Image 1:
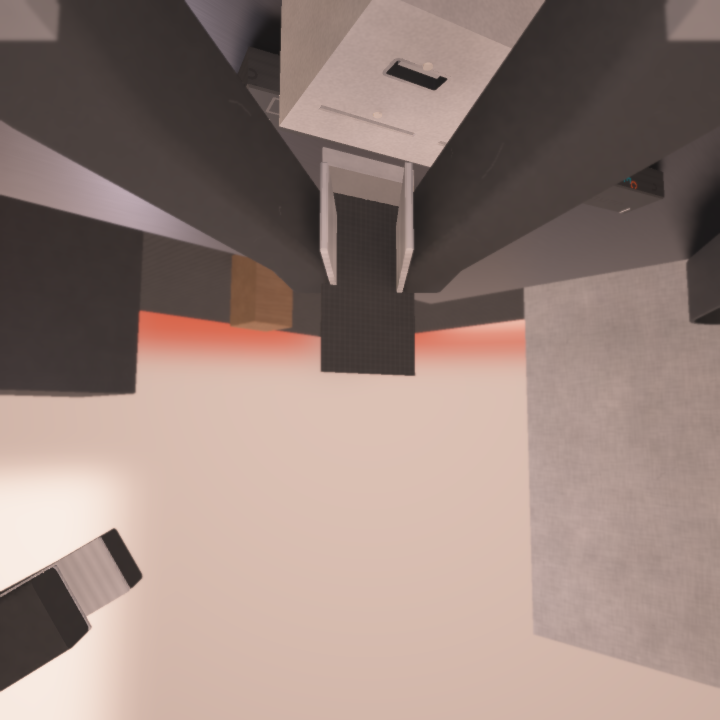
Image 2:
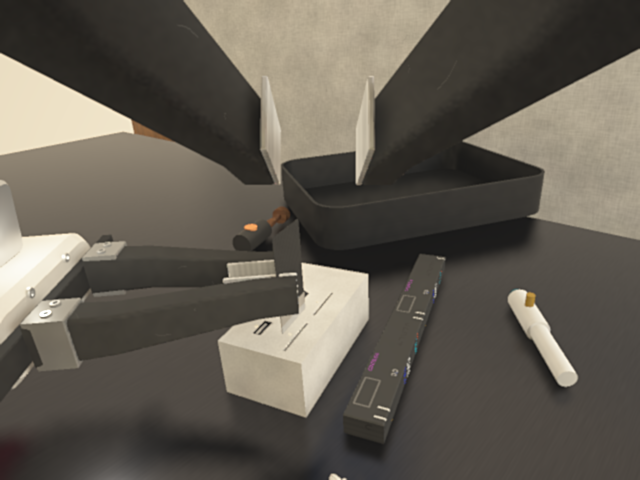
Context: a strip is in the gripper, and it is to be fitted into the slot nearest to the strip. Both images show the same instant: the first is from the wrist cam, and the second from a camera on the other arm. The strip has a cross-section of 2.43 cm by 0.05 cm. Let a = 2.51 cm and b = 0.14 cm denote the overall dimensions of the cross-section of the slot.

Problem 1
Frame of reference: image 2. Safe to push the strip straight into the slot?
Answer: Yes. It's lined up and straight, so guide it straight in.
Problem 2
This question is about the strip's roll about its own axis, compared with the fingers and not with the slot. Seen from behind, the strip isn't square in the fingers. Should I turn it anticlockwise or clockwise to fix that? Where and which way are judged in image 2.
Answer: anticlockwise
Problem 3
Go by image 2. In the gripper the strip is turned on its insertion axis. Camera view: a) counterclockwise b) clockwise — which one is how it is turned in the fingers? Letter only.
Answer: b
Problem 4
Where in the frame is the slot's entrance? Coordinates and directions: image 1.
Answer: (369, 121)
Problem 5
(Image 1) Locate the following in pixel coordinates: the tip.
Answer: (369, 159)
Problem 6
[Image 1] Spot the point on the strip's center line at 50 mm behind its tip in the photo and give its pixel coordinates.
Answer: (369, 371)
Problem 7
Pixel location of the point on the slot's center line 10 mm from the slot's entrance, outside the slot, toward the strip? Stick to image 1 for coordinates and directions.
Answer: (369, 162)
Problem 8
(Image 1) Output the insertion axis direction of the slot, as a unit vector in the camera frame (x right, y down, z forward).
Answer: [0.00, -0.99, 0.11]
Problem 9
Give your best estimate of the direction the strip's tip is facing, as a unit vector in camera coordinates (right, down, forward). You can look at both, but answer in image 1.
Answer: [0.00, -0.99, 0.11]
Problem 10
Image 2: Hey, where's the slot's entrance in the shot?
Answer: (296, 336)
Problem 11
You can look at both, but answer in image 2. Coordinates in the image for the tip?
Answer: (294, 320)
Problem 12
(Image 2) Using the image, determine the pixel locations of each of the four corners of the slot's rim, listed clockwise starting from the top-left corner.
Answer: (306, 322), (308, 322), (285, 350), (283, 350)
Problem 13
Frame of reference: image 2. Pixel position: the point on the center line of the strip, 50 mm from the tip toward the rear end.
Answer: (285, 229)
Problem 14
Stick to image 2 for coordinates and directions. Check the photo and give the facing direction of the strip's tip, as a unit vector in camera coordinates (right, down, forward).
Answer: [0.06, 0.91, 0.41]
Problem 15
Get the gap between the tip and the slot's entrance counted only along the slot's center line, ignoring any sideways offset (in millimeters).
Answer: 9.5 mm
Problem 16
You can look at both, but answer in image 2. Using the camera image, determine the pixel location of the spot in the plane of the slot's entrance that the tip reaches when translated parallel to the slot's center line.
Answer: (295, 335)
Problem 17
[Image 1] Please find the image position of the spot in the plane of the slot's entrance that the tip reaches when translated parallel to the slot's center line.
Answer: (370, 121)
